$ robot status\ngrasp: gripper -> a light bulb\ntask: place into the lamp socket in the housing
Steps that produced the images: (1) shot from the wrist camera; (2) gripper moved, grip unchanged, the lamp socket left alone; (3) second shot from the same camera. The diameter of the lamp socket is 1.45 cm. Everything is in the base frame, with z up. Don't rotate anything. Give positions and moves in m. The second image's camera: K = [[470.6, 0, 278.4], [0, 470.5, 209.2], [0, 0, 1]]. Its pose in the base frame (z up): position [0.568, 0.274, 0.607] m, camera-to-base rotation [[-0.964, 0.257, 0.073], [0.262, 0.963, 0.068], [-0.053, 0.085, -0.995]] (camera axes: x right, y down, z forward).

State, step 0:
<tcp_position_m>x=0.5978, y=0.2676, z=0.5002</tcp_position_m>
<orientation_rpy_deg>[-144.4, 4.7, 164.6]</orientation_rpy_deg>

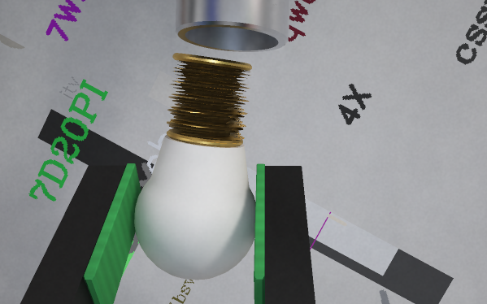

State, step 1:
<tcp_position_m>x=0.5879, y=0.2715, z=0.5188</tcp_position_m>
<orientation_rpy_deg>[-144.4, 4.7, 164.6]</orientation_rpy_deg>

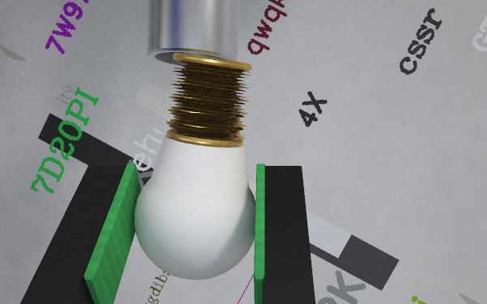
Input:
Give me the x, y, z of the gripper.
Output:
x=0.5879, y=0.2715, z=0.5188
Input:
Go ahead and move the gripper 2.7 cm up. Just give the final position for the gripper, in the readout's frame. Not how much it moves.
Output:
x=0.5879, y=0.2715, z=0.5458
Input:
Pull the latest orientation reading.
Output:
[-144.4, 4.7, 164.6]
